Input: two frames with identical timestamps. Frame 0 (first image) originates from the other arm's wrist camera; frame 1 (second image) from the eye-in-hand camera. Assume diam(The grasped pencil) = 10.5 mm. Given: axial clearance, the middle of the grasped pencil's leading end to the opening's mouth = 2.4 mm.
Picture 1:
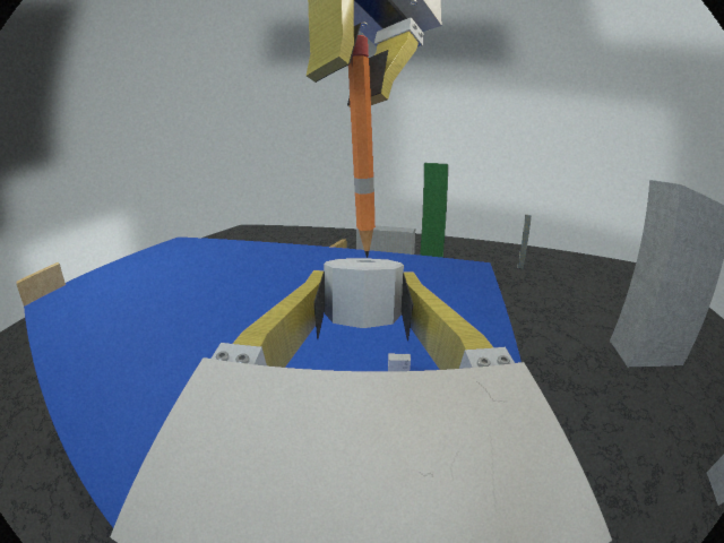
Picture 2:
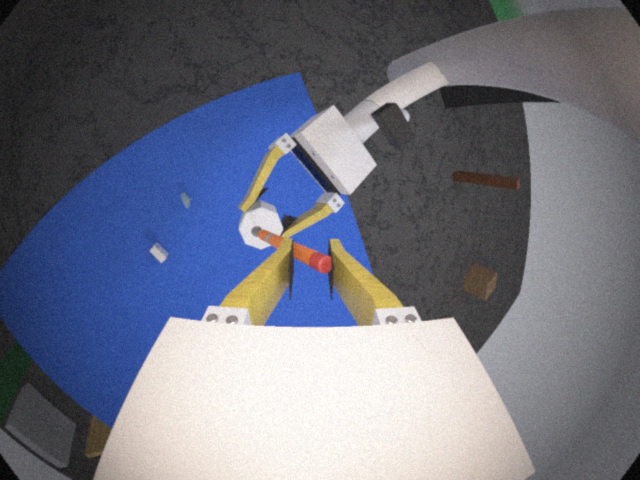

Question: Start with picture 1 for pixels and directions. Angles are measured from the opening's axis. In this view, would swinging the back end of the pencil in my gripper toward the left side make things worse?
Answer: Yes

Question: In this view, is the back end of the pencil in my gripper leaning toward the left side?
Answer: Yes

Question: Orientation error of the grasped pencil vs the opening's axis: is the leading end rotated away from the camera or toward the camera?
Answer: away
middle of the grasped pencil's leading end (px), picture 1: (367, 257)
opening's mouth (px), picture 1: (366, 261)
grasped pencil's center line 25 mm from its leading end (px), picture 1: (365, 216)
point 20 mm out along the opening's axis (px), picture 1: (367, 227)
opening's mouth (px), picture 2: (256, 231)
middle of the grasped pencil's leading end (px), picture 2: (256, 231)
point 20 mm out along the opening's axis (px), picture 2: (257, 239)
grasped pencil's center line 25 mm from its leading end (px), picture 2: (265, 235)
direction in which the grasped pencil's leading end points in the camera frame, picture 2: [-0.54, -0.18, 0.82]
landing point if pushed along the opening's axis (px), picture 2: (256, 230)
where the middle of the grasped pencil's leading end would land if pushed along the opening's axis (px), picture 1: (367, 261)

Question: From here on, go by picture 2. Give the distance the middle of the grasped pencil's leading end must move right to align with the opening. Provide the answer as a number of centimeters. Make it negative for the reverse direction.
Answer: 0.0
